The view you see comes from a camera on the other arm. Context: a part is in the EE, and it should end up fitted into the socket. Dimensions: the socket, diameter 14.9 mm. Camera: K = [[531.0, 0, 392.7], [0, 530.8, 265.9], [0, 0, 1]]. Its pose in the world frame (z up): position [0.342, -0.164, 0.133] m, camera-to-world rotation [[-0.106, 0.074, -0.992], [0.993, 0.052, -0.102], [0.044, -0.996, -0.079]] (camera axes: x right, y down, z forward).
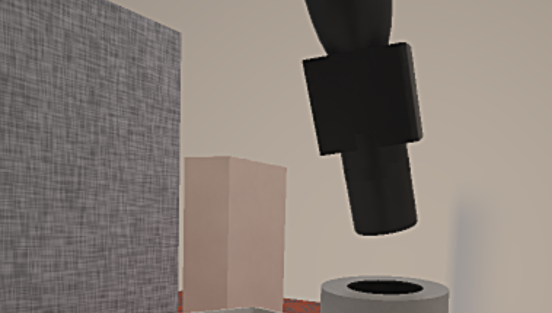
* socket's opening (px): (385, 286)
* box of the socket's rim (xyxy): [349, 280, 421, 294]
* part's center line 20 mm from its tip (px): (370, 128)
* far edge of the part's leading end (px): (385, 221)
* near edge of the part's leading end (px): (387, 234)
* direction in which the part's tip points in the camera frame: [0.15, 0.95, 0.29]
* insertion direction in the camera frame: [-0.04, 0.99, 0.15]
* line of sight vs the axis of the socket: 79 deg
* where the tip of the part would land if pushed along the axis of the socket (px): (384, 285)
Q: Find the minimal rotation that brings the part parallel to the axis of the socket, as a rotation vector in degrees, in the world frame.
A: [-10, -9, 1]
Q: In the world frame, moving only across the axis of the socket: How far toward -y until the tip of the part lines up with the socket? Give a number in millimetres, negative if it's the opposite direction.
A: -0.4
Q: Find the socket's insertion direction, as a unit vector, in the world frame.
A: [-0.07, 0.00, -1.00]
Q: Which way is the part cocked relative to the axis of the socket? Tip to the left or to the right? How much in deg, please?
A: right, 11 deg
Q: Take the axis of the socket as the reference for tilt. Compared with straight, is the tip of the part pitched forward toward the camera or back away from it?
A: The tip is pitched back away from the camera.
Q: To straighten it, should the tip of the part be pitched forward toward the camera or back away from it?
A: The tip should be pitched forward toward the camera.
